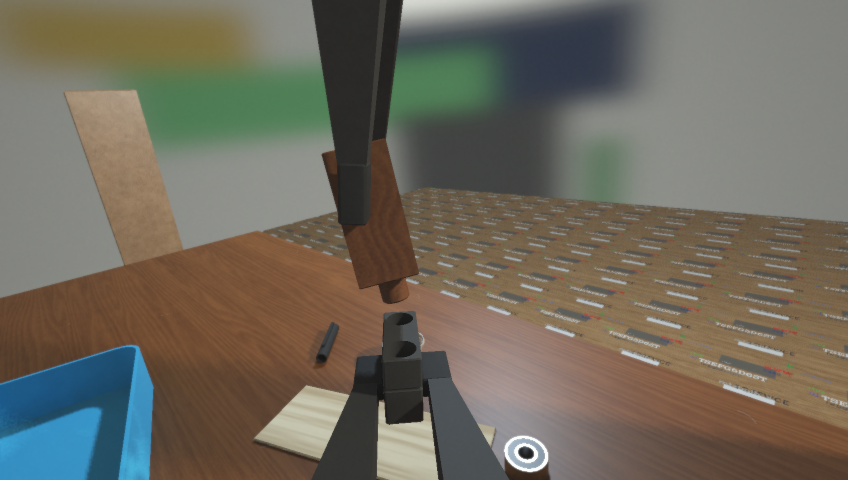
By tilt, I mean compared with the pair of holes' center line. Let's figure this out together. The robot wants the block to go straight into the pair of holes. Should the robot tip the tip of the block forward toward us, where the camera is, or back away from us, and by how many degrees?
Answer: Back away from us, 7.0 degrees.
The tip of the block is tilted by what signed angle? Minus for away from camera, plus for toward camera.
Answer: +7.0°
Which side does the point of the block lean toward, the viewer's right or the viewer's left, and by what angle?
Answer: The viewer's right, 11.6°
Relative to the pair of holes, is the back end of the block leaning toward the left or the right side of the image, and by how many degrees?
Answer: Toward the left side, 11.6 degrees
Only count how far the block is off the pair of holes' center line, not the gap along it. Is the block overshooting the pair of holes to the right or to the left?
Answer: left
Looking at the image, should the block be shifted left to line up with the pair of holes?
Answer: No
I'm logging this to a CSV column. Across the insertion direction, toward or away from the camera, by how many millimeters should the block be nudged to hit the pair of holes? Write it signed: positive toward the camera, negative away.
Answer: 7.7
